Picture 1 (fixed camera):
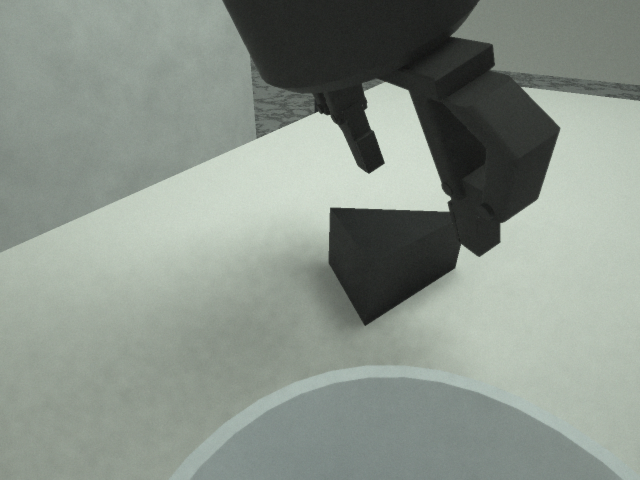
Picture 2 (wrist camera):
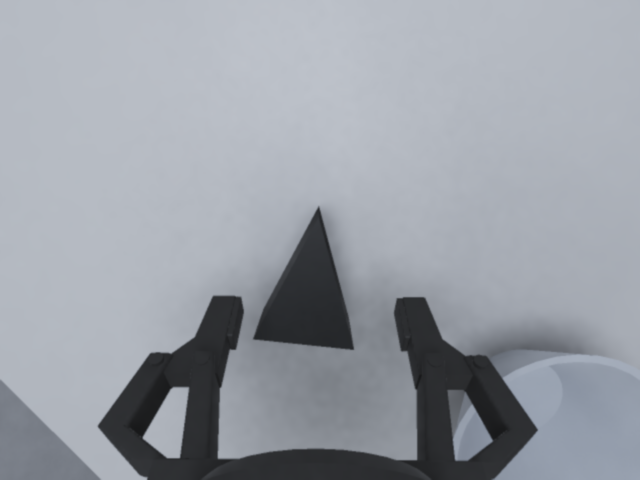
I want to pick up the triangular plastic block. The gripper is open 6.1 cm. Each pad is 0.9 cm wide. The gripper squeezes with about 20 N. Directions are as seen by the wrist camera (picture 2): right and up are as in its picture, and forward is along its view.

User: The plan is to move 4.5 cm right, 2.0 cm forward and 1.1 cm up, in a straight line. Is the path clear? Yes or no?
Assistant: No

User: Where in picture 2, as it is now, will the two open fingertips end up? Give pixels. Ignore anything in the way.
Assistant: (350, 271) and (484, 272)

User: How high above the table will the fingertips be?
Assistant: 2.5 cm

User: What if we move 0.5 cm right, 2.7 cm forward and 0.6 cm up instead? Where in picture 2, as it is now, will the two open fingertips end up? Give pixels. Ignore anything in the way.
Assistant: (265, 281) and (394, 282)

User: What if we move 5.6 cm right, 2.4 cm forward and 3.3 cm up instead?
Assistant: (373, 224) and (504, 226)
